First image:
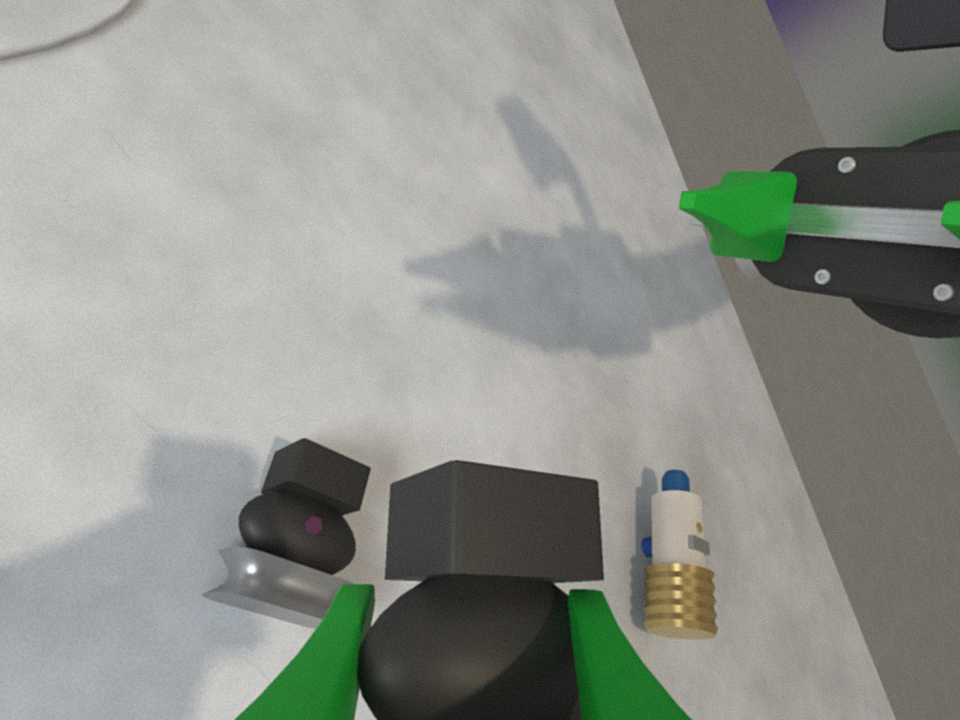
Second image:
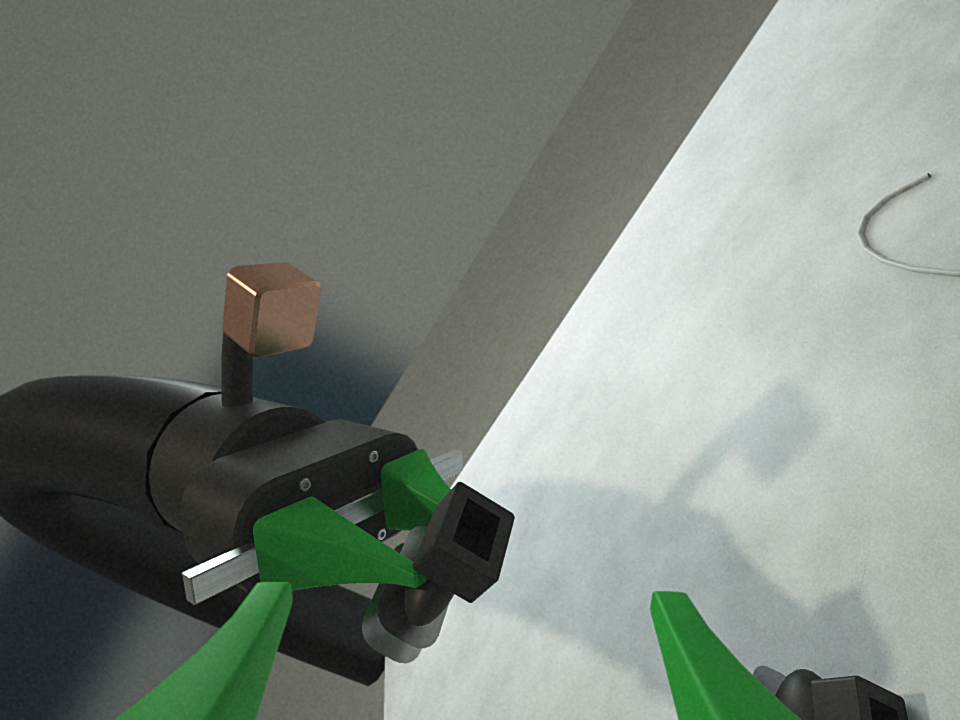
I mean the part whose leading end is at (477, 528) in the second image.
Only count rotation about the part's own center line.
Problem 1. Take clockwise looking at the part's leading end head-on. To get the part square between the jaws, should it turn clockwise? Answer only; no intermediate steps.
Yes
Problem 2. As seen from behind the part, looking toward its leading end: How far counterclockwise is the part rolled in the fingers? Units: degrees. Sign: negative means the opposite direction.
-30.9
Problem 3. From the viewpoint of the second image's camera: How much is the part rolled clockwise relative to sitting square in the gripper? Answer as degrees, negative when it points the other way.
-30.9
